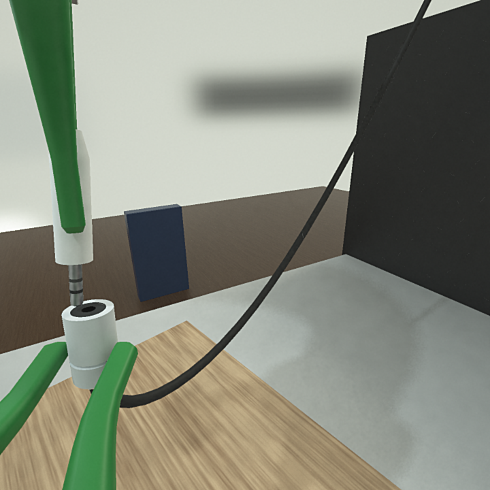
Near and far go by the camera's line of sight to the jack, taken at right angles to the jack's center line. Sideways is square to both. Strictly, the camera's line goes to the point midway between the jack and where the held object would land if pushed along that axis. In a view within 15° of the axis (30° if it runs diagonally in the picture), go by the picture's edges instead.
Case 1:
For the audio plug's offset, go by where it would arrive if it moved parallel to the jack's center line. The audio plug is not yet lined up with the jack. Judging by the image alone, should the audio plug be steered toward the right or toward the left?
Toward the right
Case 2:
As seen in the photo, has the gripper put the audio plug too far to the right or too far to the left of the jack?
It has put it too far to the left.
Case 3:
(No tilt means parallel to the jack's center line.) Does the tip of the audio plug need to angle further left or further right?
Further right
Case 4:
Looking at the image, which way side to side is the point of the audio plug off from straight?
Left
